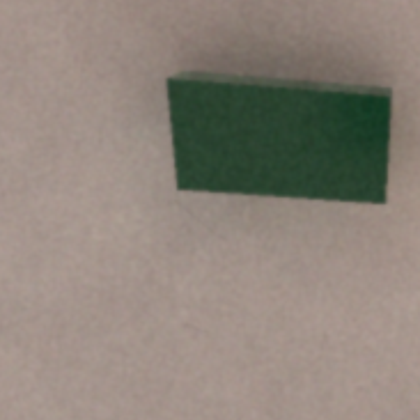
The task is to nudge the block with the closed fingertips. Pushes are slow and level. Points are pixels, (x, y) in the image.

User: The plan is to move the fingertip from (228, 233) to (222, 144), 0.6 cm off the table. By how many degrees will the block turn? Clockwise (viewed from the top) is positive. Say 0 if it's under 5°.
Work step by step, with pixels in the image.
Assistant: In the image, it goes mostly up.
The center of mass is at (285, 138).
The push's line passes left of the center of mass.
Pushing up, left of the center of mass, turns it clockwise.
Answer: 28
